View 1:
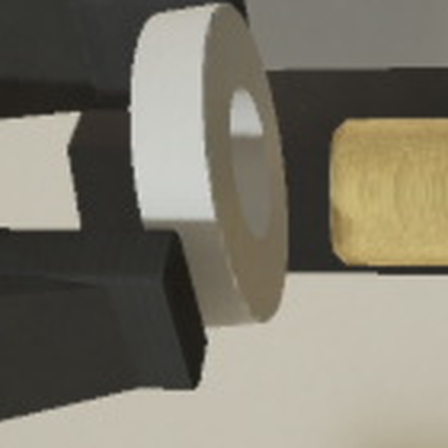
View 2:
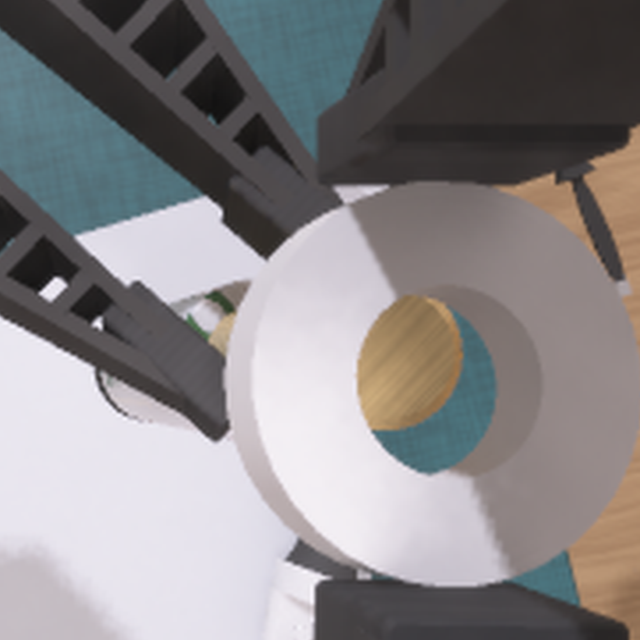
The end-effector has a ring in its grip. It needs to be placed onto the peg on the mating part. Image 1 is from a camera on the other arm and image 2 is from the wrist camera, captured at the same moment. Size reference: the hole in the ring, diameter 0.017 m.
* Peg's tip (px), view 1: [336, 192]
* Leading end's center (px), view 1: [251, 162]
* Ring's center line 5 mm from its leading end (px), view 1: [208, 168]
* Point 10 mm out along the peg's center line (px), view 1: [245, 192]
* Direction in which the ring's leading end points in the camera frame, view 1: [0.96, -0.12, -0.25]
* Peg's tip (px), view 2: [389, 353]
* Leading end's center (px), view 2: [409, 385]
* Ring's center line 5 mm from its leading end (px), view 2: [435, 383]
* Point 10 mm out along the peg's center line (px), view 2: [425, 351]
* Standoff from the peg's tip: 9.6 mm
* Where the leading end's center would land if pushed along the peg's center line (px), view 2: [375, 385]
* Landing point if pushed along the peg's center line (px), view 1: [337, 162]

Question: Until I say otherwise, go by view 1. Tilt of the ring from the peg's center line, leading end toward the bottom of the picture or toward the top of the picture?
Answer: Up

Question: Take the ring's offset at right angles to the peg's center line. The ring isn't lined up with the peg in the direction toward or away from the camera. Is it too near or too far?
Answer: Too far

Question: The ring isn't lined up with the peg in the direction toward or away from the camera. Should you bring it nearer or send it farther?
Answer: Nearer

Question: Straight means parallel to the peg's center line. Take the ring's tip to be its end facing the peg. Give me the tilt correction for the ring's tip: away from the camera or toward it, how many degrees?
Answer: Away from the camera, 2°

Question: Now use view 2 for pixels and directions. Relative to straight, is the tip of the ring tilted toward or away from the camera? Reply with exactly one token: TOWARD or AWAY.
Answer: TOWARD
